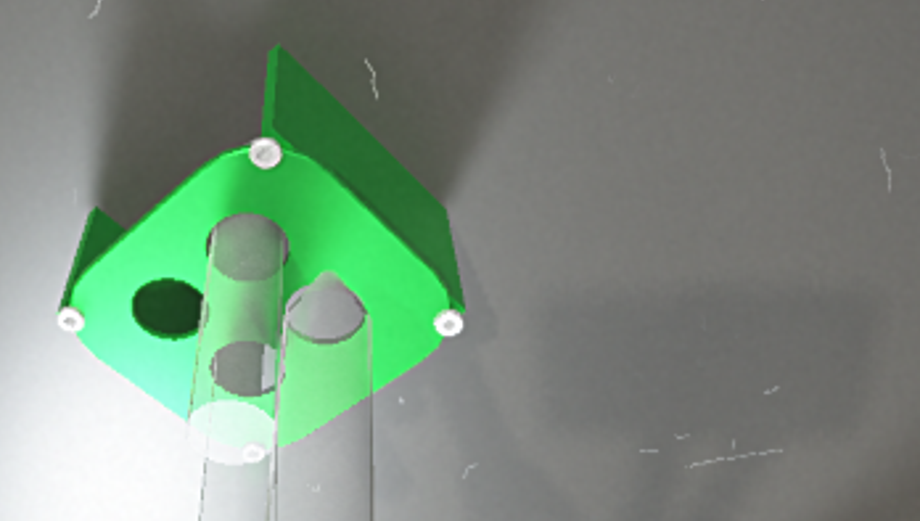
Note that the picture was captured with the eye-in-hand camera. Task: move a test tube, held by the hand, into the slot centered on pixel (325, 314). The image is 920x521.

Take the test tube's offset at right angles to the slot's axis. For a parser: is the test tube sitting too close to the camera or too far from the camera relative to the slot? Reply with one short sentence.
It is too close to the camera.

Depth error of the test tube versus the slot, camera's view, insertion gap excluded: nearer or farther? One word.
nearer

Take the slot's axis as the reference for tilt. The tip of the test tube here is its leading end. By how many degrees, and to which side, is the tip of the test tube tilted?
2° to the right

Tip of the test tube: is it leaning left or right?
Right.

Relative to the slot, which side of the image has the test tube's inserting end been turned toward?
Right

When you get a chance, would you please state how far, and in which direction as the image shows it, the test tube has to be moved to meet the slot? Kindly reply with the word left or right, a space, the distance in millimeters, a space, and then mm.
left 0.9 mm

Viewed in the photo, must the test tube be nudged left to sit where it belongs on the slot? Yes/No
Yes

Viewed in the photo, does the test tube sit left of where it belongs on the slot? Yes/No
No
